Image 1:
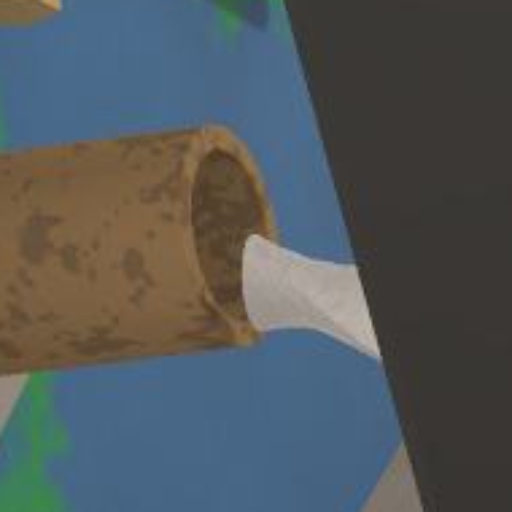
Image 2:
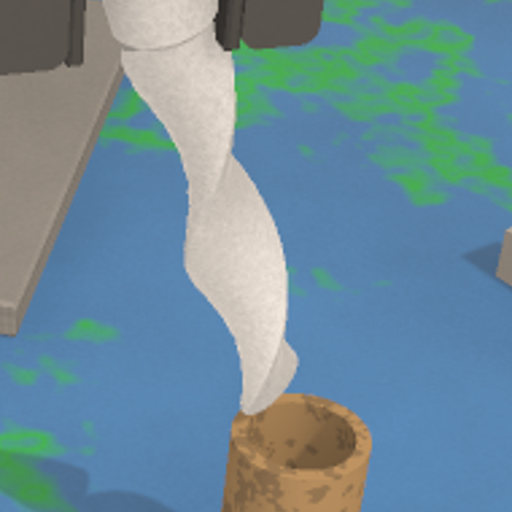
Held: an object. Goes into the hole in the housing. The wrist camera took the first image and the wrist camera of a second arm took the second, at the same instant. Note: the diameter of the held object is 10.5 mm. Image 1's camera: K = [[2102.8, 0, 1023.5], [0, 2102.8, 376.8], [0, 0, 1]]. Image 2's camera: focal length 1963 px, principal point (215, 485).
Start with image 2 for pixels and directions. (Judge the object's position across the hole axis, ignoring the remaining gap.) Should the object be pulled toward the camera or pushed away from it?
pulled
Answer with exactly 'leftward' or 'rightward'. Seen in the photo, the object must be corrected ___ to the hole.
rightward
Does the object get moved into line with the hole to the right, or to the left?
right
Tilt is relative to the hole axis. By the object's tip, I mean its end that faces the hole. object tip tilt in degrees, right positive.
17
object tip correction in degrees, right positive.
-17
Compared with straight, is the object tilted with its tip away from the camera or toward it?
It's tilted with its tip away from the camera.
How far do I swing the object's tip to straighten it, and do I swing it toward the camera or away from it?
11°, toward the camera
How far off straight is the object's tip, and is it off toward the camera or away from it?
11°, away from the camera
